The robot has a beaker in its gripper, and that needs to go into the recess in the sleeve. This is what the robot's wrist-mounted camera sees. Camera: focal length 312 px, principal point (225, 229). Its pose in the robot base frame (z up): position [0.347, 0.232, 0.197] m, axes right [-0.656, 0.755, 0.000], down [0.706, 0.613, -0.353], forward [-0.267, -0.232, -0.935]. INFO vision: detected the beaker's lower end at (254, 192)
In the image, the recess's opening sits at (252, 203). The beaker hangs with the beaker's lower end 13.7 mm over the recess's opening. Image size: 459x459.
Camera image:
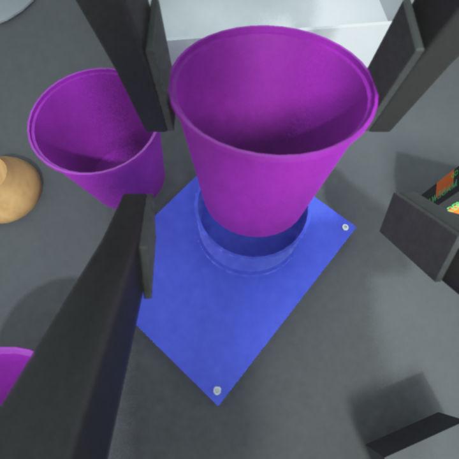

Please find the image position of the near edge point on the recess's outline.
(242, 255)
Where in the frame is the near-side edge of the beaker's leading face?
(246, 235)
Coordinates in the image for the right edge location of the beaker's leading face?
(305, 200)
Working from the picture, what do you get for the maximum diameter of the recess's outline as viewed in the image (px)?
110
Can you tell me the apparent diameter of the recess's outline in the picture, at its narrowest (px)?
99
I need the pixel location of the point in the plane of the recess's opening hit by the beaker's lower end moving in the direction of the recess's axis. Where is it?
(252, 203)
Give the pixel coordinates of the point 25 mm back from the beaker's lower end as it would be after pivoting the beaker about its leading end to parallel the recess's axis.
(259, 165)
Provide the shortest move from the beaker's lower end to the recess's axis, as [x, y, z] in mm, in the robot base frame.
[-0.2, 0.1, 0.0]
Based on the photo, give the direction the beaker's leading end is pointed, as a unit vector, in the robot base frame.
[0.14, 0.10, -0.99]
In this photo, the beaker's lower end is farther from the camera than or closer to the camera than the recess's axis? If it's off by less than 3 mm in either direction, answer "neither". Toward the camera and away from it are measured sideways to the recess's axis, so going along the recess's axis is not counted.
neither
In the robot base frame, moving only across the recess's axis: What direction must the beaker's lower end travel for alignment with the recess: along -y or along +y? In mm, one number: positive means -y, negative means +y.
-0.1
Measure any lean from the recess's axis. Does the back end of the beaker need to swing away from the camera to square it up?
No
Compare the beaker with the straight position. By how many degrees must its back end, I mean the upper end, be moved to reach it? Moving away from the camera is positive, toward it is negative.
-9.7°
